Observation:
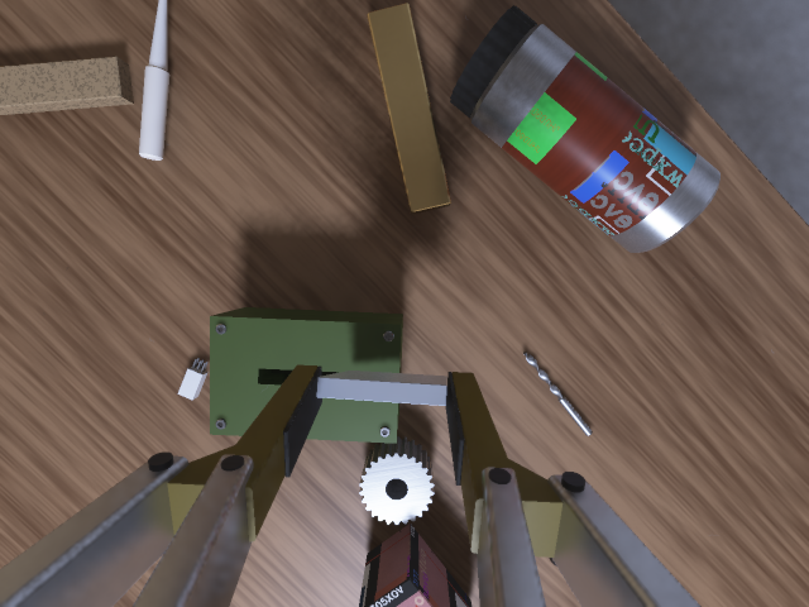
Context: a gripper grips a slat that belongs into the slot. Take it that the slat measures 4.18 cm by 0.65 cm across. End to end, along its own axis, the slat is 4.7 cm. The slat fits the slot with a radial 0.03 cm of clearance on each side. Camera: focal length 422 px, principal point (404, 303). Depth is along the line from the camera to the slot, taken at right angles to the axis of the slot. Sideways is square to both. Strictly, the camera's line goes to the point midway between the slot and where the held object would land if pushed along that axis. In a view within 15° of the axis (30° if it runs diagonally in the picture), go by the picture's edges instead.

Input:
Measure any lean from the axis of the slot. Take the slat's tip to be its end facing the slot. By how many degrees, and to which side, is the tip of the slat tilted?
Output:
10° to the right
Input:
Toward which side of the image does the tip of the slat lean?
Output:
Right
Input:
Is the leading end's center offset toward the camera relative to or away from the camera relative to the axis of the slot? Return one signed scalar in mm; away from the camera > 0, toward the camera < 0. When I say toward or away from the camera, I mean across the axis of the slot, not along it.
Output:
-21.6
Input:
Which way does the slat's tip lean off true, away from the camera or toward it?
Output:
Away
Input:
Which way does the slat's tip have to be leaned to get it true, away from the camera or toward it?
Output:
Toward
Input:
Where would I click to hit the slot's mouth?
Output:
(304, 378)
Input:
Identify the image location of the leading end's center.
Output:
(397, 380)
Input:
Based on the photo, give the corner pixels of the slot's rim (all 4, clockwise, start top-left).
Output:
(258, 368), (352, 372), (351, 388), (258, 384)
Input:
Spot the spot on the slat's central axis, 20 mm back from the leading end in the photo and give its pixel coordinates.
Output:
(391, 384)
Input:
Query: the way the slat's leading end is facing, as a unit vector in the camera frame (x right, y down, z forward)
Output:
[0.10, 0.11, 0.99]
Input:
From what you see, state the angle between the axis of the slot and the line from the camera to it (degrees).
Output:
21
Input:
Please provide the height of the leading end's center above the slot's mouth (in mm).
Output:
8.4
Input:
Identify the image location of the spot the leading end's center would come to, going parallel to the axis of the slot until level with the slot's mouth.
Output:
(398, 375)
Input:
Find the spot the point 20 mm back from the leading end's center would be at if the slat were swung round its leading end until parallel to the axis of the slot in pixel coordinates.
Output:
(396, 395)
